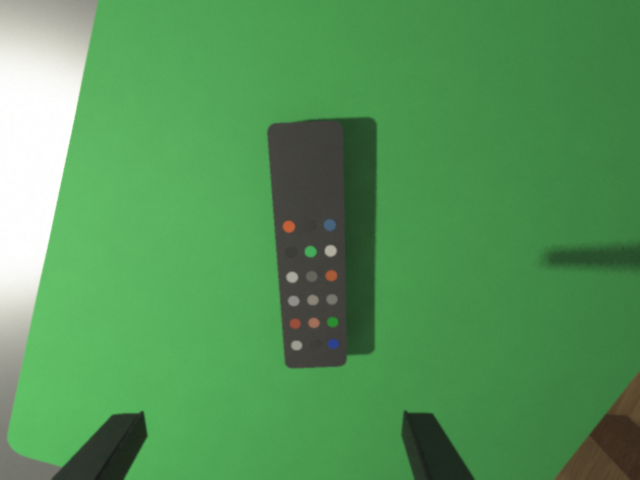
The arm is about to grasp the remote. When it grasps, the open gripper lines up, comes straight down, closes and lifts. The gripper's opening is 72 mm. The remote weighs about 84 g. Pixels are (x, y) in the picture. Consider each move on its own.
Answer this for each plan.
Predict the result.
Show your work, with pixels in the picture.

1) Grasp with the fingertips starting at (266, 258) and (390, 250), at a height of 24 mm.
Way in: clear.
Between the pads: nothing. They close 7 mm short of it.
Answer: The fingers miss it, and close on air.

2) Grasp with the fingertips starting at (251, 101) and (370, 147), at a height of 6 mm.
Way in: clear.
The fingers overlap it by 10 mm from their tips.
They meet a corner or a slope.
That's too steep for friction to hold.
Answer: It slips out as the fingers close.

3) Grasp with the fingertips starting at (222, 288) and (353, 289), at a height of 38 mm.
Way in: clear.
Between the pads: nothing. They close 21 mm short of it.
Answer: The fingers miss it, and close on air.

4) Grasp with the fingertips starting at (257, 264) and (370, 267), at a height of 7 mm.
Way in: clear.
The fingers overlap it by 10 mm from their tips.
Width at the pads: 41 mm
Once gripped, the pads press on it about 5° from head-on.
Weight: about 84 g
Center of mass: (311, 253), 9 mm horizontally from the middle of where it's gripped
The pads can hold that.
Answer: It's held firmly, and lifts cleanly.

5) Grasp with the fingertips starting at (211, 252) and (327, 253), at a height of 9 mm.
Way in: a finger hits the remote at (329, 250).
Answer: A finger hits the remote on the way in.
